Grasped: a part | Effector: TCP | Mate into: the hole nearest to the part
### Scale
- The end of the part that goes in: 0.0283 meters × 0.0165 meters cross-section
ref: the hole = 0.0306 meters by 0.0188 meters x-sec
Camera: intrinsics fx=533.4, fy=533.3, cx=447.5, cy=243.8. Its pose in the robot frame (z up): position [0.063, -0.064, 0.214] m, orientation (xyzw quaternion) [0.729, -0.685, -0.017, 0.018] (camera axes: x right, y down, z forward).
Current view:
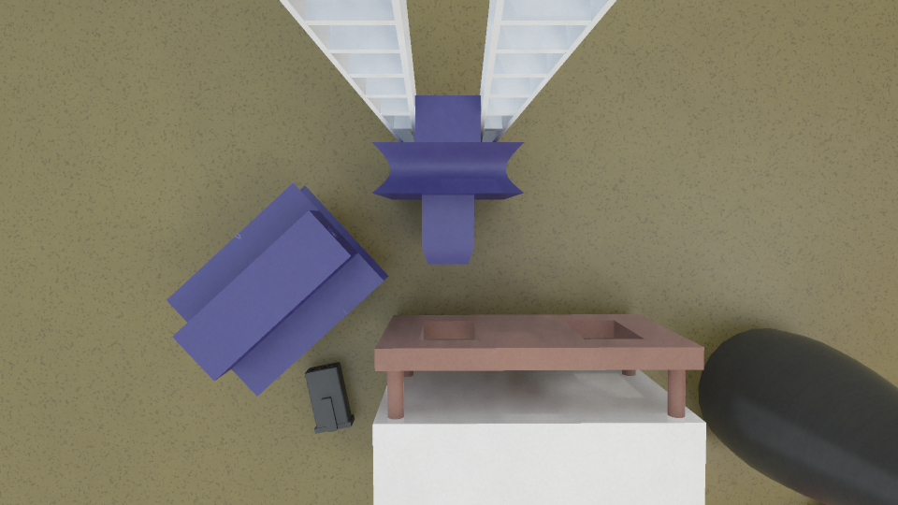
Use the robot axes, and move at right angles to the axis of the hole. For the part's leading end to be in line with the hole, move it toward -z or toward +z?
+z

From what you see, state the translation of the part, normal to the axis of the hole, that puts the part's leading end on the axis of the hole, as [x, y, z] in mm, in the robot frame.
[0.0, -0.3, 3.1]

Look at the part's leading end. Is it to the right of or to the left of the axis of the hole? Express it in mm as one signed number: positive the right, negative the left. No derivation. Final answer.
0

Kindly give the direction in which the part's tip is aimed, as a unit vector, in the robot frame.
[-1.00, -0.06, 0.00]
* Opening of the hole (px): (449, 329)
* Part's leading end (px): (448, 261)
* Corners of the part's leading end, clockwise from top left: (430, 259), (465, 259), (468, 264), (427, 264)
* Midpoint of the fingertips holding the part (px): (448, 150)
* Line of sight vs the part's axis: 85.3°
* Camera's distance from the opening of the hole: 18.5 cm
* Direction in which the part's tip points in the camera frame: [0.00, 1.00, 0.05]
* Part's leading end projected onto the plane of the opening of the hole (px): (448, 327)
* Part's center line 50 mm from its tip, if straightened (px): (447, 115)
